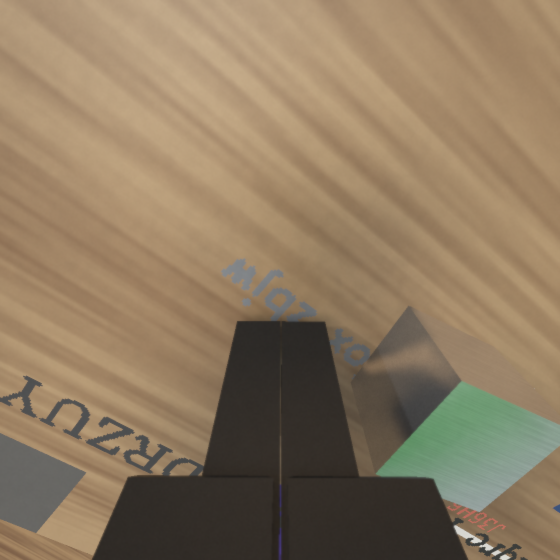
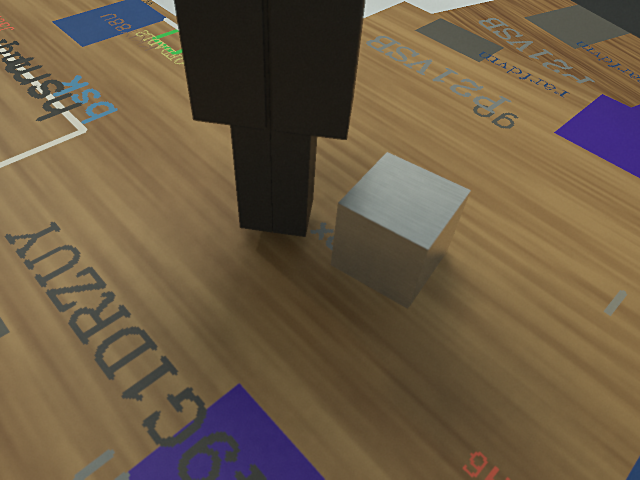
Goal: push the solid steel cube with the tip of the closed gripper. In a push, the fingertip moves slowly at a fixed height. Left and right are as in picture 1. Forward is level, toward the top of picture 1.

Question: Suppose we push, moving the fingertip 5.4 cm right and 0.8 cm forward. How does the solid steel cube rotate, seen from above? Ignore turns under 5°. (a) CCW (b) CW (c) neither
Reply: b

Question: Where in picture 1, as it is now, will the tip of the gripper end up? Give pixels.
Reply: (468, 326)

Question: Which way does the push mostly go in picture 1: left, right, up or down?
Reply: right

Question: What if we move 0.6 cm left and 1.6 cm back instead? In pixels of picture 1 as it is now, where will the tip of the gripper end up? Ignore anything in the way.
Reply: (262, 391)
